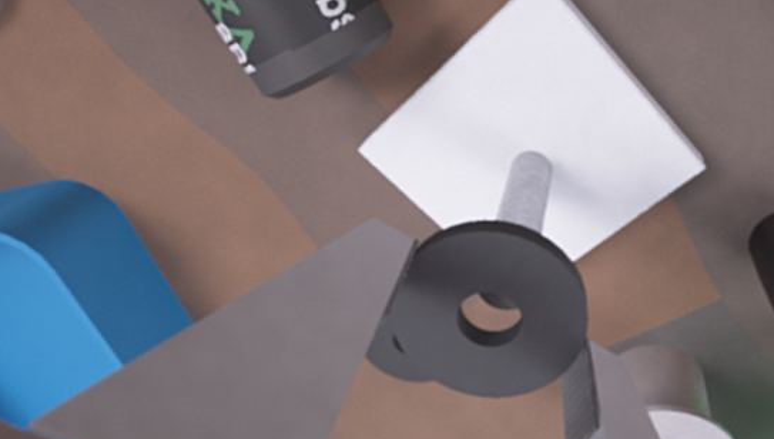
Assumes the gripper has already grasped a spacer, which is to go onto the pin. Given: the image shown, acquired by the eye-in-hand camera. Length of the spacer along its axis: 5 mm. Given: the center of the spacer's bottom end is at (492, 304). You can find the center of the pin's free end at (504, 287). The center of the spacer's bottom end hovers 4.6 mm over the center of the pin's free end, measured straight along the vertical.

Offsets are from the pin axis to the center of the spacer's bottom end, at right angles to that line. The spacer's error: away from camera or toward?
Away from the camera.
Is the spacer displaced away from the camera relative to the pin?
Yes
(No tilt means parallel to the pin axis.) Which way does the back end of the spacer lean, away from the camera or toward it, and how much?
Toward the camera, 5.0 degrees.
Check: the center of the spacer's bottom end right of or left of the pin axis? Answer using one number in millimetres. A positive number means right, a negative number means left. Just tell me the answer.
-1
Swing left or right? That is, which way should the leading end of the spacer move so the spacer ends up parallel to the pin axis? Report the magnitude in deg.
Right, 1.3 deg
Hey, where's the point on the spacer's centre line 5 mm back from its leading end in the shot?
(489, 320)
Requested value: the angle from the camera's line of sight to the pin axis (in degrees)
36.4 deg
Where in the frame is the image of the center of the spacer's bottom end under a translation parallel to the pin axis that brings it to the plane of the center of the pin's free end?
(496, 289)
